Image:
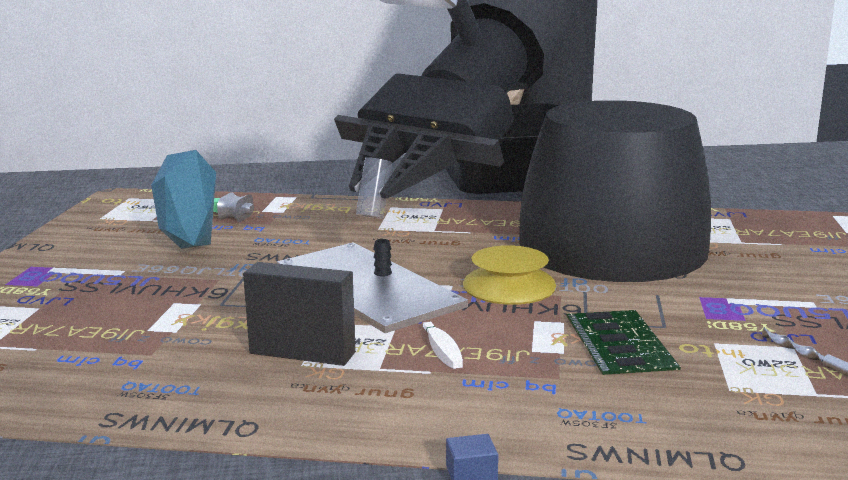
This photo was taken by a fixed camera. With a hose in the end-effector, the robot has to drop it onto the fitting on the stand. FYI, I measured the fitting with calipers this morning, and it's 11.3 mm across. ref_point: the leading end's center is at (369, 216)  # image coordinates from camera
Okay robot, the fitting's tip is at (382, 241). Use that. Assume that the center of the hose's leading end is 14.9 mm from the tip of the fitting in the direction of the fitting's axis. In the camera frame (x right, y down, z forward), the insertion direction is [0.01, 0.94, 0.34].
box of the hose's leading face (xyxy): [355, 214, 383, 218]
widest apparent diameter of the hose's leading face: 28 px
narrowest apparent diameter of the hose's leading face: 2 px
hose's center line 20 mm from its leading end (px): (374, 184)
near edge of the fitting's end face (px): (382, 243)
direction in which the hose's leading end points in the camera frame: [-0.16, 0.99, -0.05]
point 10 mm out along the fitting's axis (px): (381, 225)
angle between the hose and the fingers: 41.2°
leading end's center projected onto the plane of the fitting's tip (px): (370, 239)
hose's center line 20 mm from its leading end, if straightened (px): (368, 185)
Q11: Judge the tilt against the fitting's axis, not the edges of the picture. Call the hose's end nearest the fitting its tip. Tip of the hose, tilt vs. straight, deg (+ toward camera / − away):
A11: 22.4°
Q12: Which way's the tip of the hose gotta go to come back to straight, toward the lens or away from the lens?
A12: Away
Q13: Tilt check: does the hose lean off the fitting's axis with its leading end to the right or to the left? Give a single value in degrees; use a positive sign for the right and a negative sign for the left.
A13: -10.9
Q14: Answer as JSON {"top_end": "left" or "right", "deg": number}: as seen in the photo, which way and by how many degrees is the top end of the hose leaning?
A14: {"top_end": "right", "deg": 10.9}
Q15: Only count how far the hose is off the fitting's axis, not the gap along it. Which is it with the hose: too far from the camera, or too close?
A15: Too far from the camera, 4 mm.
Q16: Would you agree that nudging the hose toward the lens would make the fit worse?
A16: No
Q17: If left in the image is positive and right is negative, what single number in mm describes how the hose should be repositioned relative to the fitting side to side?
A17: -7 mm
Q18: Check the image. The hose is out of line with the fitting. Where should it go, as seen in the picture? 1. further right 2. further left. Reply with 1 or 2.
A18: 1
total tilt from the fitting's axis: 24.8°
